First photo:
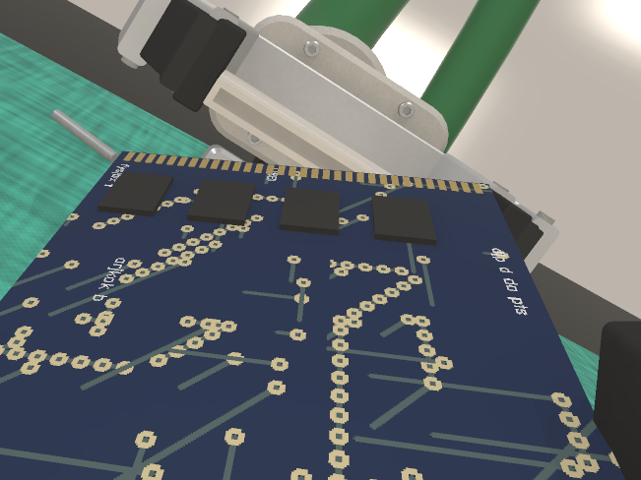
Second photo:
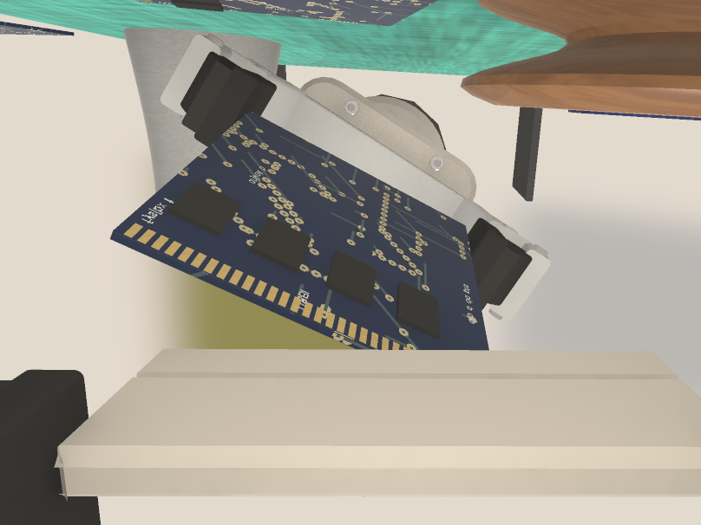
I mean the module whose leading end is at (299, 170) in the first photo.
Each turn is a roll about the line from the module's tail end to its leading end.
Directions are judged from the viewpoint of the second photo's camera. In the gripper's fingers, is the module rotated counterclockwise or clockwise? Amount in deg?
counterclockwise, 2 degrees
